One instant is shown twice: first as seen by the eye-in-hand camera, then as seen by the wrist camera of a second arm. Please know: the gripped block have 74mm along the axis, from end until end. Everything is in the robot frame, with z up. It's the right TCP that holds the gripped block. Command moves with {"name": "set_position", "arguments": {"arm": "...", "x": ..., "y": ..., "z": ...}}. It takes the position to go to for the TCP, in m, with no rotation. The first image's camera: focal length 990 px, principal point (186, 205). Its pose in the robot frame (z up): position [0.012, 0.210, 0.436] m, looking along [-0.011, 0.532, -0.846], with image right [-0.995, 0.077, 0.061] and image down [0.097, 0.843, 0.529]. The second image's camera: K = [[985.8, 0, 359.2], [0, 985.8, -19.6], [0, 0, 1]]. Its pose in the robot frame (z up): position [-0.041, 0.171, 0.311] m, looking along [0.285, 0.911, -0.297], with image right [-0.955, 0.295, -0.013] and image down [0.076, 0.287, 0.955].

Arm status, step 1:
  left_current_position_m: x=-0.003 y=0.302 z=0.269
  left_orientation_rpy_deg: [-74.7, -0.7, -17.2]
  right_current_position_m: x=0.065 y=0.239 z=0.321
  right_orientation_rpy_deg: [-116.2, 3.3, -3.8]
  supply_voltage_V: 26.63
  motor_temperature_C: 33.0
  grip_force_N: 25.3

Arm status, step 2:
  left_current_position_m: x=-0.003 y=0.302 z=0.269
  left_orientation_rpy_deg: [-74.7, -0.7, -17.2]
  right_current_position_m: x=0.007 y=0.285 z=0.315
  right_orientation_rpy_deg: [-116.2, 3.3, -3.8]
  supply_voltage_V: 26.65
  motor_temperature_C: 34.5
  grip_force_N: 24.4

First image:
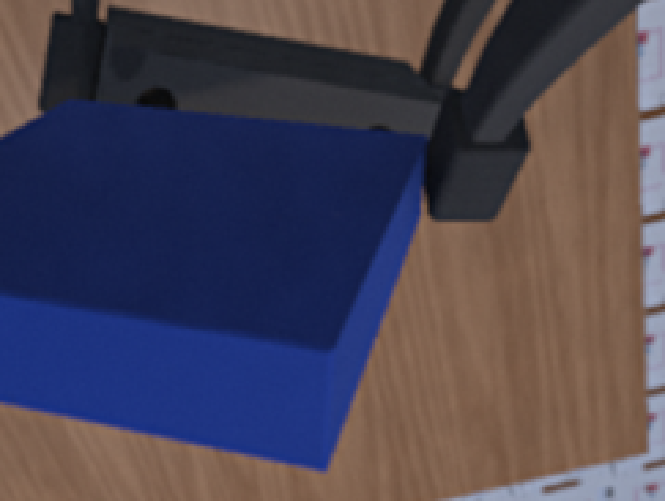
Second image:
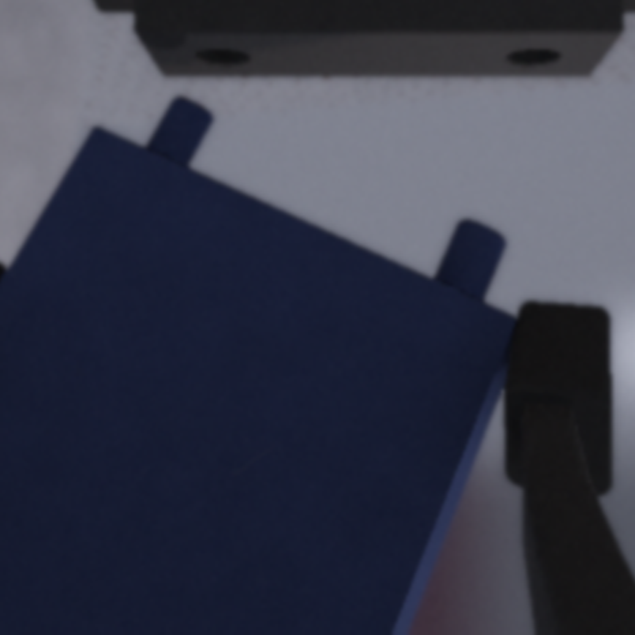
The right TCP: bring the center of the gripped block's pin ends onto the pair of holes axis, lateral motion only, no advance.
{"name": "set_position", "arguments": {"arm": "right", "x": 0.002, "y": 0.289, "z": 0.315}}
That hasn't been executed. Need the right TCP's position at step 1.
x=0.065 y=0.239 z=0.321
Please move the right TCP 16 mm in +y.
{"name": "set_position", "arguments": {"arm": "right", "x": 0.007, "y": 0.301, "z": 0.315}}
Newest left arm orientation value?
[-74.7, -0.7, -17.2]
